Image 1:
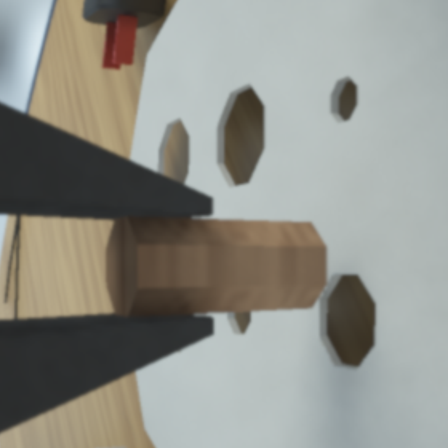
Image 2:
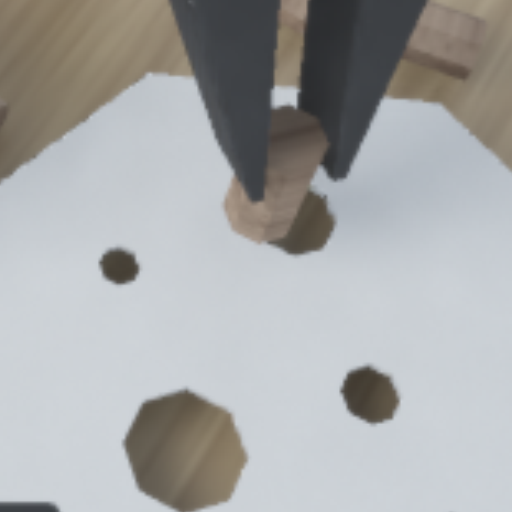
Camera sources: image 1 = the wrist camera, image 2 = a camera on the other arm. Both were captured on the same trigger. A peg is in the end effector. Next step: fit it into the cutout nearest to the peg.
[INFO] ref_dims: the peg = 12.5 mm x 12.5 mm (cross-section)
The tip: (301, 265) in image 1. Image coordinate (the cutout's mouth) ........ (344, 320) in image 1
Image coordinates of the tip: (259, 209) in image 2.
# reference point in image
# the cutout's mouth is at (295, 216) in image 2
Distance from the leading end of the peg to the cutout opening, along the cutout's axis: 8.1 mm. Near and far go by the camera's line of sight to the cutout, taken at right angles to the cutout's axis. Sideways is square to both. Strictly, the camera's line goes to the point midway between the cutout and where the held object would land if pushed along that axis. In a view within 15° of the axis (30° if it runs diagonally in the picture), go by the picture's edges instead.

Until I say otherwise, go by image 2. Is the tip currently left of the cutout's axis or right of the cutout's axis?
left

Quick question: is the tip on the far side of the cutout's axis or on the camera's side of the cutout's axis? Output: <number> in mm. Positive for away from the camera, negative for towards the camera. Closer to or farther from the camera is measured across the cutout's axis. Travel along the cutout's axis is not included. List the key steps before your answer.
Image 2: tip at (259, 209), cutout at (295, 216)
Image 1: tip at (301, 265), cutout at (344, 320)
Let g be the gap along the axis, d the offset away from image 2's camera, and s the offset to the right in image 2
s ≈ -6.4 mm
In image 2 it looks -1.6 mm out along the axis: 0.44 g + 0.9 d + 0.02 s = -1.6
In image 1 it looks 5.8 mm out along the axis: 0.8 g - 0.39 d + 0.46 s = 5.8
Solving: g = 8.2 mm, d = -5.6 mm
Final answer: -5.6
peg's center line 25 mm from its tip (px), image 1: (139, 266)
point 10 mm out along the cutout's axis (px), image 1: (289, 323)
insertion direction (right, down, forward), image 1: [0.86, 0.01, 0.51]
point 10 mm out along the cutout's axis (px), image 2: (305, 194)
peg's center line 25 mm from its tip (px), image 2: (285, 147)
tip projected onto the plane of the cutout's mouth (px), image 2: (251, 227)
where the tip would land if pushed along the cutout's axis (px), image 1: (346, 265)

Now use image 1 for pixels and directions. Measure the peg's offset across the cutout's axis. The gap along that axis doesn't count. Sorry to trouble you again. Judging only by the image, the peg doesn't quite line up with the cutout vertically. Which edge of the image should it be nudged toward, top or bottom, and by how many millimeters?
Bottom, 8.5 mm

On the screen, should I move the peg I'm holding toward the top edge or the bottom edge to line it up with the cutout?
bottom

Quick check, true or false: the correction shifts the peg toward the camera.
False

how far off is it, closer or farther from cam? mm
closer, 0.7 mm
